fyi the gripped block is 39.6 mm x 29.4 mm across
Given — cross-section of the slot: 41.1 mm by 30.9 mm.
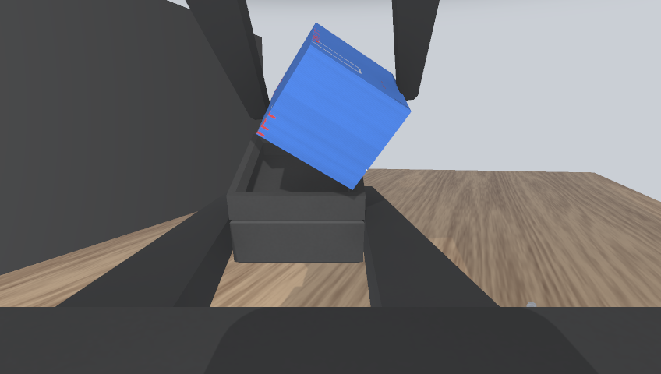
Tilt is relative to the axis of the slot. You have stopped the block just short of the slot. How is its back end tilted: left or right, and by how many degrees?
Right, 33°
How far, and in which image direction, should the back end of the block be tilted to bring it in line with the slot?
33° to the left
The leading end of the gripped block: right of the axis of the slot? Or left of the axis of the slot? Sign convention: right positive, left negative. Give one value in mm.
3
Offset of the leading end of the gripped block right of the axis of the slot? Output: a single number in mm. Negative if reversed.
3
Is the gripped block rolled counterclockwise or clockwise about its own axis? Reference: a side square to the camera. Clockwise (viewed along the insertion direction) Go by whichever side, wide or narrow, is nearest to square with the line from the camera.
Counterclockwise
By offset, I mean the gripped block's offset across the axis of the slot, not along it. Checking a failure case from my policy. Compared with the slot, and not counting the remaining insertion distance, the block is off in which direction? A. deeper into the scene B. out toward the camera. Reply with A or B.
B
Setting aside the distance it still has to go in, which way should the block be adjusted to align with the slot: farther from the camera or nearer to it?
Farther
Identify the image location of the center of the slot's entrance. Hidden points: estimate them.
[301, 160]
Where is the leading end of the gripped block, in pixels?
[309, 136]
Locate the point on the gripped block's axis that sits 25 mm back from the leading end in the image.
[356, 65]
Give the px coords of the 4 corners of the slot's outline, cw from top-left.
[262, 137], [346, 137], [350, 188], [243, 188]
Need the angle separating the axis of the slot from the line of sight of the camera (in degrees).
66°
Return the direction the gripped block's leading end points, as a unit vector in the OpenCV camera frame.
[-0.54, 0.75, 0.38]
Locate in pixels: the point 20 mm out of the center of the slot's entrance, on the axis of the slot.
[299, 100]
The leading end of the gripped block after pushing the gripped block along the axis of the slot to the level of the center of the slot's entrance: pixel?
[310, 172]
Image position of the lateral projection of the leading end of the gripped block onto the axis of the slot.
[300, 125]
